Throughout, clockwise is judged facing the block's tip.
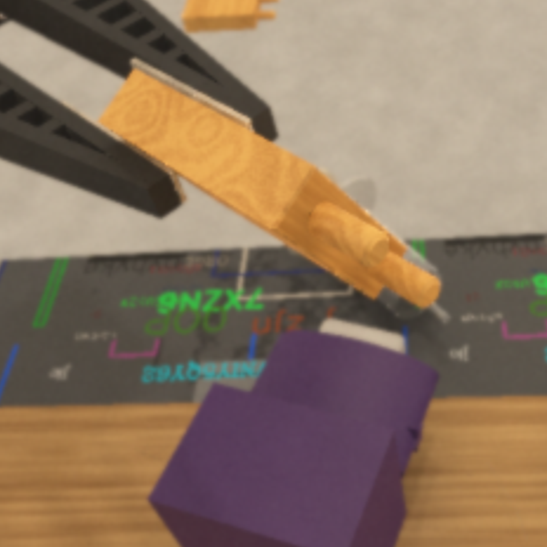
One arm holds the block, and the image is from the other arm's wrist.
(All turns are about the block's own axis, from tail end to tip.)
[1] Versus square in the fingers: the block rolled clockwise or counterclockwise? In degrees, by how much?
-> 27° counterclockwise
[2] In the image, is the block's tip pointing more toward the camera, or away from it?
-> toward
